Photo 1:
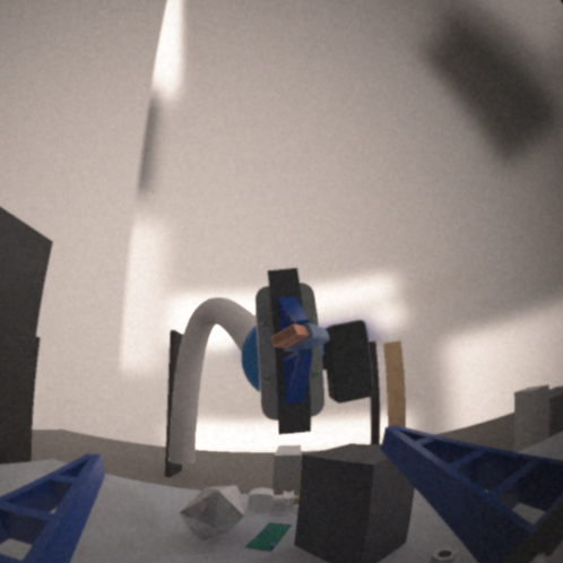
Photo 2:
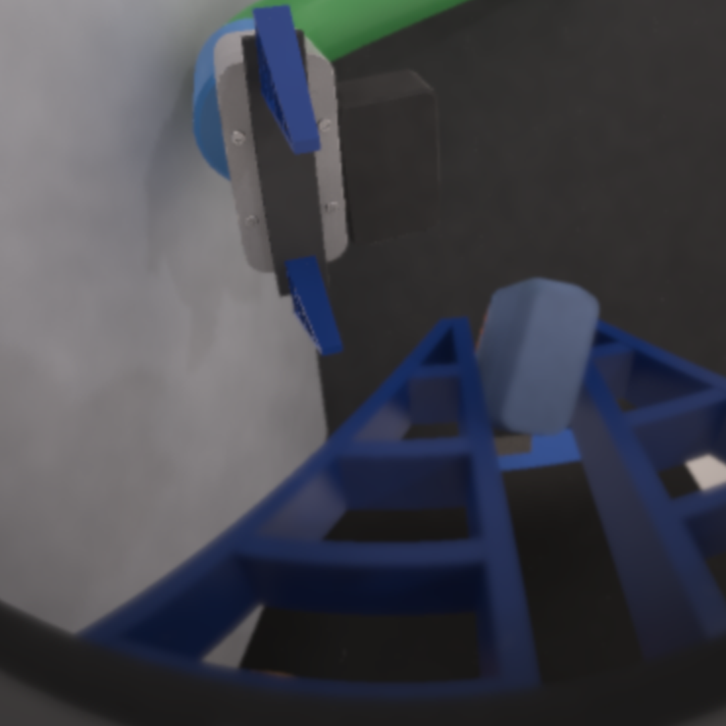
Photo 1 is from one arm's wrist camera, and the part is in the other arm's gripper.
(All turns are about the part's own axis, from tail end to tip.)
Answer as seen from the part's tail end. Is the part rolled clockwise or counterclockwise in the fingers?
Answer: Clockwise

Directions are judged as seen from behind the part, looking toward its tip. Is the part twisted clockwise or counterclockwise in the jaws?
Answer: Clockwise

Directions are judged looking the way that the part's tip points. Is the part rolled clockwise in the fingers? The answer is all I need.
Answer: Yes

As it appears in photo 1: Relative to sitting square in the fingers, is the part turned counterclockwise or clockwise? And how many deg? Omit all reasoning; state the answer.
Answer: 18° counterclockwise
